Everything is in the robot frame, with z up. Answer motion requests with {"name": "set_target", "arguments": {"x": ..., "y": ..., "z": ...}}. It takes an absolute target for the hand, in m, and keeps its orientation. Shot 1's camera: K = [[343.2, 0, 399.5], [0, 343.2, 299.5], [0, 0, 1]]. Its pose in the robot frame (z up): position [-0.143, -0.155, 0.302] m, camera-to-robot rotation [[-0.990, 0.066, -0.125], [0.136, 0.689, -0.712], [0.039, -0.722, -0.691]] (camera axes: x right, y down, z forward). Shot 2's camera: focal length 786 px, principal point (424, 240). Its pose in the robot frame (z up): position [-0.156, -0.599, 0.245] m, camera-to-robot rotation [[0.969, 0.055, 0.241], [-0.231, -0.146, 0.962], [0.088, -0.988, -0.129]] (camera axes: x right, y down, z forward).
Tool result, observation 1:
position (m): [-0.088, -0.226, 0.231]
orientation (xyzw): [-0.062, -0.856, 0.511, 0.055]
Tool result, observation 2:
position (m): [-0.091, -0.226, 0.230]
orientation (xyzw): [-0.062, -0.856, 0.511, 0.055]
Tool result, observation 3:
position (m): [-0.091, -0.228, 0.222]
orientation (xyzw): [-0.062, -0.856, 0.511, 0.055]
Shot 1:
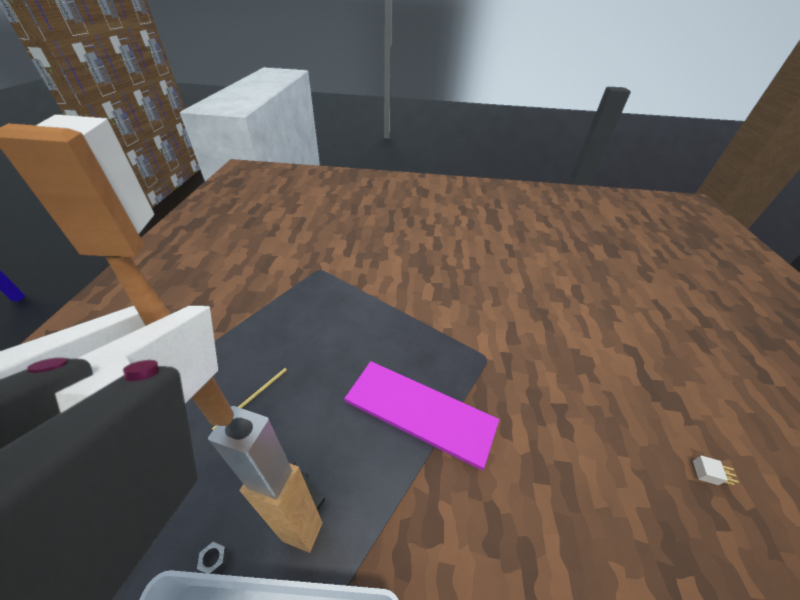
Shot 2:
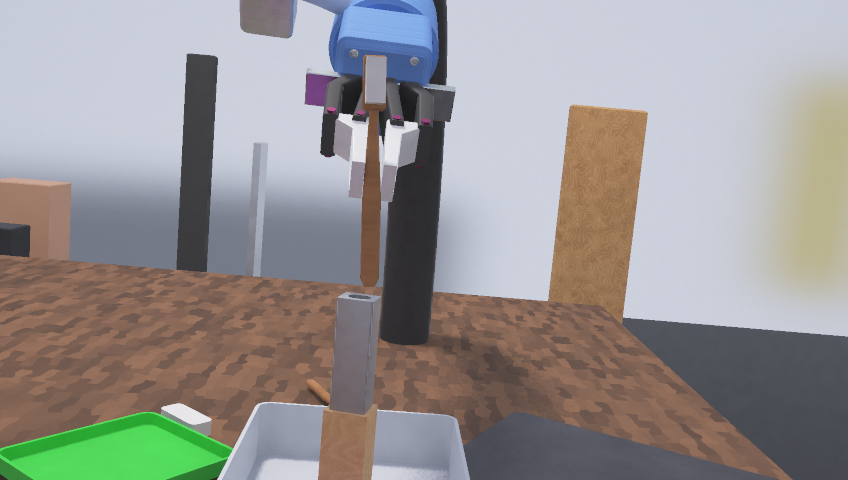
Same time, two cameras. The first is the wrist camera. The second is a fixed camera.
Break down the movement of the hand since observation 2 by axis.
[0.000, -0.002, -0.008]
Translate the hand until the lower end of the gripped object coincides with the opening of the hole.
{"name": "set_target", "arguments": {"x": -0.095, "y": -0.227, "z": 0.217}}
